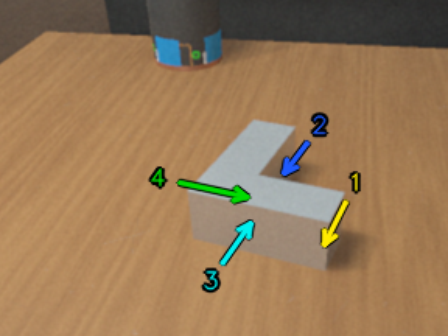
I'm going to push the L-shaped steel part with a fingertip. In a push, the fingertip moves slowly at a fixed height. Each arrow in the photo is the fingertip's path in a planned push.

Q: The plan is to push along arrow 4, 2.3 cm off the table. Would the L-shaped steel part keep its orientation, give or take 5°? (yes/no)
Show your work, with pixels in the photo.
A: The push goes from (179, 182) to (246, 197).
In the photo, it goes mostly right.
The center of mass is at (261, 193). Projected to the push's height, it's at (261, 184).
The push's line passes below the center of mass.
Pushing right, below the center of mass, turns it counterclockwise.
Answer: no
